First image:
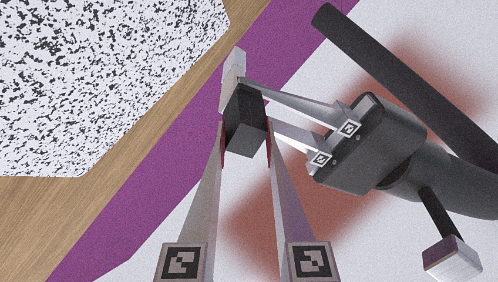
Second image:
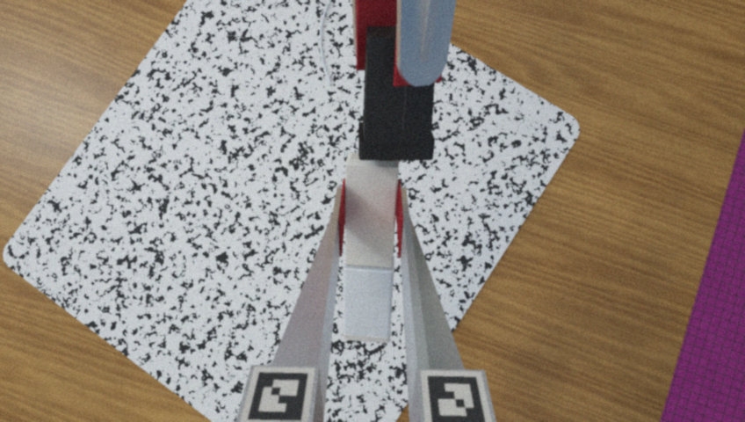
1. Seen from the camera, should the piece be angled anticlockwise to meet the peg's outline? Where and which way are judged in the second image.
No
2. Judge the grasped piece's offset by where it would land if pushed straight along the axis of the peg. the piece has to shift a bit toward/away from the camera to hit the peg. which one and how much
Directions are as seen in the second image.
away, 4.0 mm
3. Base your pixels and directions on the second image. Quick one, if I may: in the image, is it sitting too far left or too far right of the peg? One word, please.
right
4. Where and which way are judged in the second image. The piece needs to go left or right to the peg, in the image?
Left
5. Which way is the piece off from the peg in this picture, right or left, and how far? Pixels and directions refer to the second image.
Right, 9.0 mm
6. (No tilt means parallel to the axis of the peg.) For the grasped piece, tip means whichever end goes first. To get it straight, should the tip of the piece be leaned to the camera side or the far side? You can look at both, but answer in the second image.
Lean it 5° to the camera side.
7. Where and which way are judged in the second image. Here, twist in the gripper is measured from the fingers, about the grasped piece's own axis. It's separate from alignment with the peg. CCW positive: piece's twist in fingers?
-26°
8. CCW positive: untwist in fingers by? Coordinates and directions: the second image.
+26°
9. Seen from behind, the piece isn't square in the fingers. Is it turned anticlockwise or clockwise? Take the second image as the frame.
clockwise
